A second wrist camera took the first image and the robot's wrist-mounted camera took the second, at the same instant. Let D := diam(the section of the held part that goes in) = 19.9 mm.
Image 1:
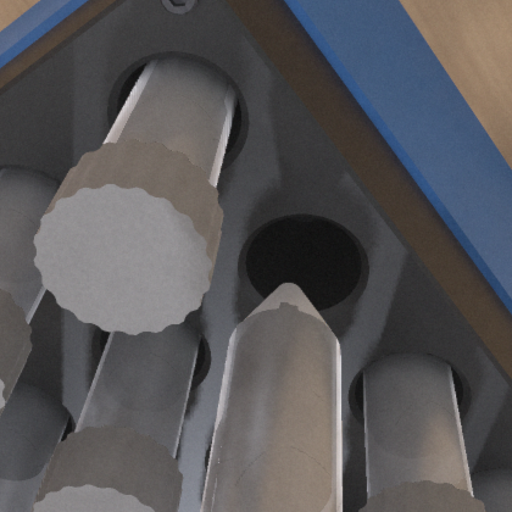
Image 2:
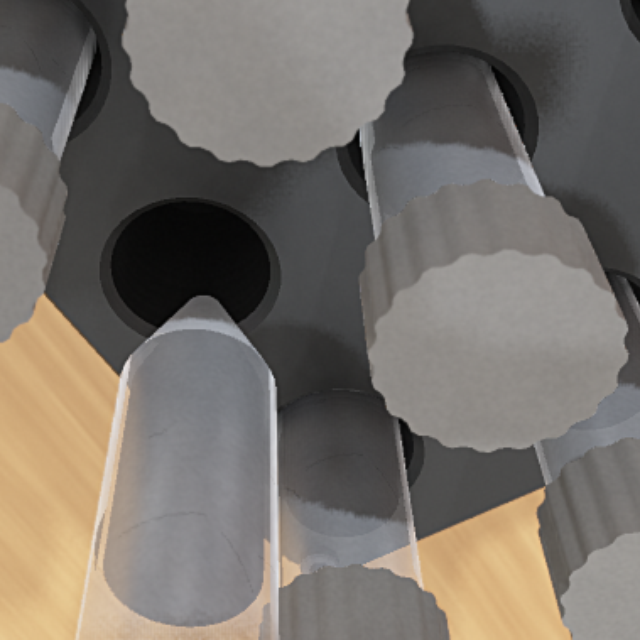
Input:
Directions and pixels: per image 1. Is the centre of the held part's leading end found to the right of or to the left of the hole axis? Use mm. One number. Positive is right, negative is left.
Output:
-2.5
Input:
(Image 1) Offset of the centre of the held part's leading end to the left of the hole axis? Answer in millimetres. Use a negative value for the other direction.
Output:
+2.5
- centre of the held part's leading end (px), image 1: [288, 293]
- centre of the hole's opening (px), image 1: [303, 270]
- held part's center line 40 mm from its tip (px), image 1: [276, 448]
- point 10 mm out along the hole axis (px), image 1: [301, 300]
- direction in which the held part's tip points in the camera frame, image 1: [0.09, -0.49, 0.87]
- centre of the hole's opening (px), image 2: [189, 276]
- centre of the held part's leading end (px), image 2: [203, 309]
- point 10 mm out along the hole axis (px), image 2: [185, 316]
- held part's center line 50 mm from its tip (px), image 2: [181, 593]
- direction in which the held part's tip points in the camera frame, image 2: [0.09, -0.49, 0.87]
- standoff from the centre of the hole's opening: 8.1 mm
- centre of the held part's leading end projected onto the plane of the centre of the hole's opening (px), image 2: [206, 277]
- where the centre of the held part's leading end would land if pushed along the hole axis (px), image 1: [290, 269]
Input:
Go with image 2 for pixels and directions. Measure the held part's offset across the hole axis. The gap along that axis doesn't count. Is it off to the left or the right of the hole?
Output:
right
